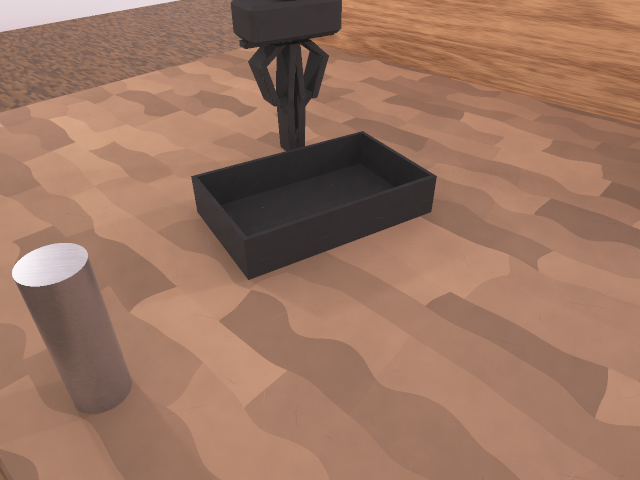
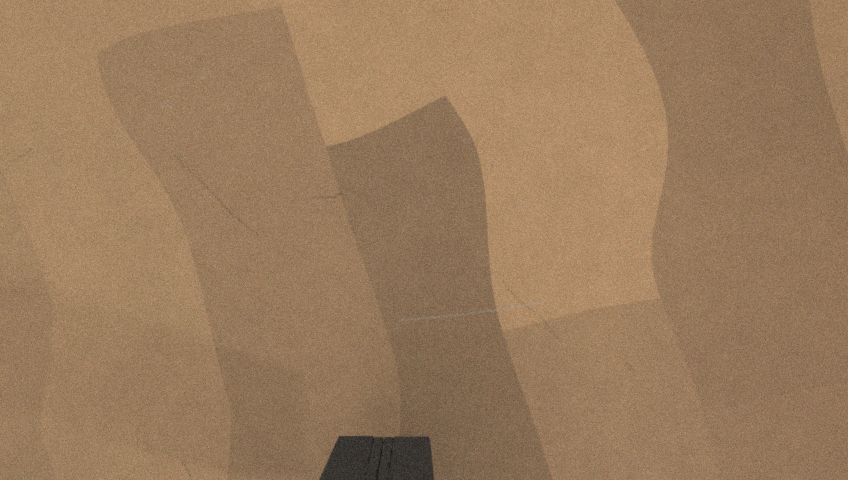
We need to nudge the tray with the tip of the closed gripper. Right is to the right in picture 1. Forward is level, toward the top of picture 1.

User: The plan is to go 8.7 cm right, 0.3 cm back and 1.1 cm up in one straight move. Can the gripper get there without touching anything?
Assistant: No
